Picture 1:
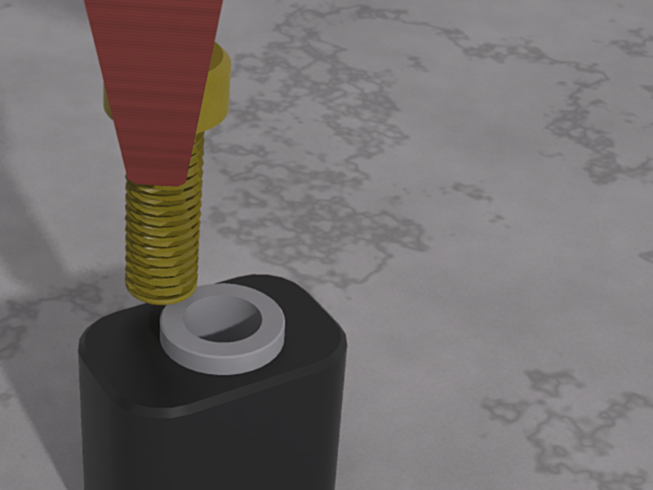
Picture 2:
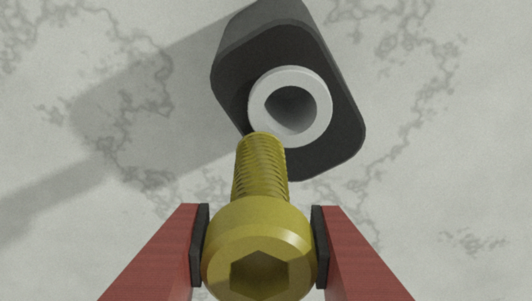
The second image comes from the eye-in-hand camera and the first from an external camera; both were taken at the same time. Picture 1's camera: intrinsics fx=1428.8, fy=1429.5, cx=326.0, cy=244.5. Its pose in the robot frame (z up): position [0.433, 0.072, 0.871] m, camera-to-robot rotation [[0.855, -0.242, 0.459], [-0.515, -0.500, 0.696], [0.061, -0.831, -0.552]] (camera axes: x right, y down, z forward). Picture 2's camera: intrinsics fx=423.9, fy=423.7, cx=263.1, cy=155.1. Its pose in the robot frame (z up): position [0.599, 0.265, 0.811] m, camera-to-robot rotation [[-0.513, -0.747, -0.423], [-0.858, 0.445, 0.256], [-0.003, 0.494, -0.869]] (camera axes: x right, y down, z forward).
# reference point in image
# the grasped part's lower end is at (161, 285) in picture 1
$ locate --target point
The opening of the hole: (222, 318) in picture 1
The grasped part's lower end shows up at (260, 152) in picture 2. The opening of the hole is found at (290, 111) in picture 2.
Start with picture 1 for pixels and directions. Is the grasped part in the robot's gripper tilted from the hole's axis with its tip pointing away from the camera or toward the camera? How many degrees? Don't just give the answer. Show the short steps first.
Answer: If it were straight, the grasped part would be seen about 55° from end-on
It's seen about 54° from end-on
Its tail end leans 55 - 54 = 1° toward the camera, so its tip points away from the camera
Final answer: away, 1°
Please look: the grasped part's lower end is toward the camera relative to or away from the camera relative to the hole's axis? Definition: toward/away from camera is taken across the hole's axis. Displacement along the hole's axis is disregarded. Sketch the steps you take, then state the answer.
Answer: Picture 1: tip at (161, 285), hole at (222, 318)
Picture 2: tip at (260, 152), hole at (290, 111)
Let g be the gap along the axis, d the offset away from picture 1's camera, and s the offset to the right in picture 1
s ≈ -13.1 mm
In picture 1 it looks 6.9 mm out along the axis: 0.8 g + 0.6 d + 0.02 s = 6.9
In picture 2 it looks -11.1 mm across the axis (right is positive): -1.0 d + 0.08 s = -11.1
Solving: g = 1.4 mm, d = 10.1 mm
Final answer: away
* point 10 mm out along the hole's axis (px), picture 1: (223, 279)
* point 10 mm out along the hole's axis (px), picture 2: (291, 125)
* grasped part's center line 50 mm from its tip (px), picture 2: (259, 258)
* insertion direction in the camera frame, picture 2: [0.00, -0.49, 0.87]
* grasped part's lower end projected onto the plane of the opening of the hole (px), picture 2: (260, 150)
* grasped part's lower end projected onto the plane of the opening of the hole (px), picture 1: (161, 290)
